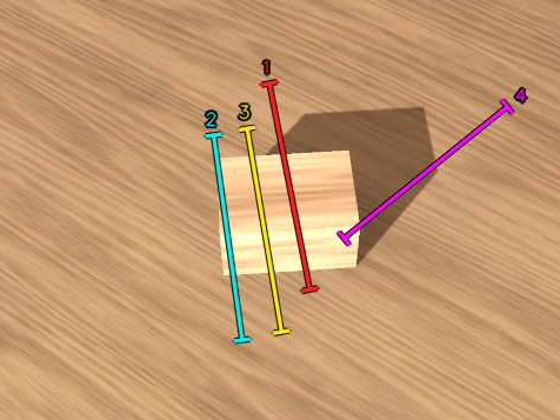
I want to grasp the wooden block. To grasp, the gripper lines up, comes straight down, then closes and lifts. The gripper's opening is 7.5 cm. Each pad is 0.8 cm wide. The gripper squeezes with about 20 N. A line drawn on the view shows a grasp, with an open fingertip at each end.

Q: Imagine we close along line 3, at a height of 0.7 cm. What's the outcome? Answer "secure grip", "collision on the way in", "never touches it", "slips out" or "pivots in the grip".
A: secure grip
